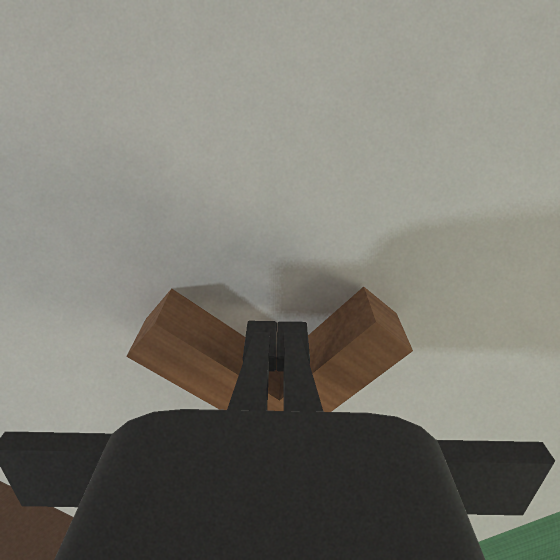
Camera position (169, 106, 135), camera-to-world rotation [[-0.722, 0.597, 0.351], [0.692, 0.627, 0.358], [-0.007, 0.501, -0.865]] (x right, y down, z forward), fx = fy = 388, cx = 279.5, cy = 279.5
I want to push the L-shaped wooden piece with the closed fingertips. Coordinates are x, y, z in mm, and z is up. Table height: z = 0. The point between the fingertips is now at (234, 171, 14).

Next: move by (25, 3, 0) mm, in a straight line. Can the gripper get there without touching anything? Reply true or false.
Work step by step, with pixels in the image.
Path of the gripper's tip: (277, 327) to (238, 366)
Height above the table: 14 mm to 14 mm
After 11 mm, a finger hits the L-shaped wooden piece at (231, 371).
Answer: false

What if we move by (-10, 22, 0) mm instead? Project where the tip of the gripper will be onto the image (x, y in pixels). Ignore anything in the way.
(334, 346)

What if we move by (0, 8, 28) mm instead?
(292, 392)
